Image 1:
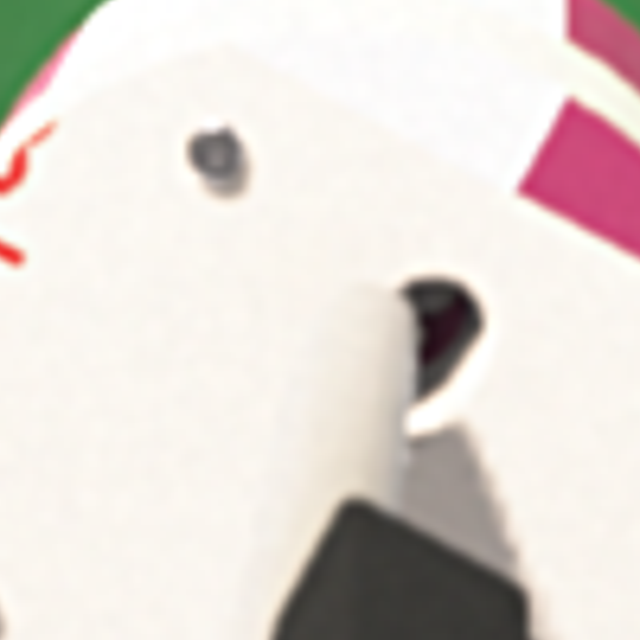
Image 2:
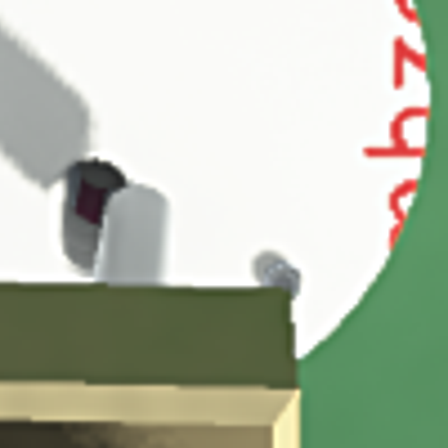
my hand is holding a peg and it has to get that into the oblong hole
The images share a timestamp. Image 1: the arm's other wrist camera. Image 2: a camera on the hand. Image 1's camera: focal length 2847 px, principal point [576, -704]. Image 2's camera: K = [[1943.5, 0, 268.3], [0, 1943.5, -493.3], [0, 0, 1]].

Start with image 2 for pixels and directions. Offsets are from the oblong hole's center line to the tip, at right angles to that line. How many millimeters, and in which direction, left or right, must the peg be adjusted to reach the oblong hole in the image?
5 mm, left
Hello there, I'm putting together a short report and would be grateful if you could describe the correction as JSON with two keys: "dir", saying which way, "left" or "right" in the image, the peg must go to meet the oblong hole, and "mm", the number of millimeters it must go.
{"dir": "left", "mm": 5}
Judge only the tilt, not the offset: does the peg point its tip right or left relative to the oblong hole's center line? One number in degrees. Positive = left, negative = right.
0.0
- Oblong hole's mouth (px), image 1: [419, 359]
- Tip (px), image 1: [351, 360]
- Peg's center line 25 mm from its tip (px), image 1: [327, 504]
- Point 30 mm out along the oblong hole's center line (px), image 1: [402, 531]
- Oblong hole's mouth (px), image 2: [93, 216]
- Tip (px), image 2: [138, 239]
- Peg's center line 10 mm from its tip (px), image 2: [133, 276]
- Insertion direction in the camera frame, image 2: [-0.02, 0.00, 1.00]
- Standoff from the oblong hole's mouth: 7 mm
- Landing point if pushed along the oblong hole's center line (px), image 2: [141, 216]
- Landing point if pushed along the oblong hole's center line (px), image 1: [356, 326]
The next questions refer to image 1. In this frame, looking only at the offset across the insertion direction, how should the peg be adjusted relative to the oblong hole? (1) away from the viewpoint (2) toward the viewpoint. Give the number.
1
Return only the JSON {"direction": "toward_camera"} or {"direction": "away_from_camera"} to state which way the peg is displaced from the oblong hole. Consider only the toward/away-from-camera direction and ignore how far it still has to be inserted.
{"direction": "toward_camera"}
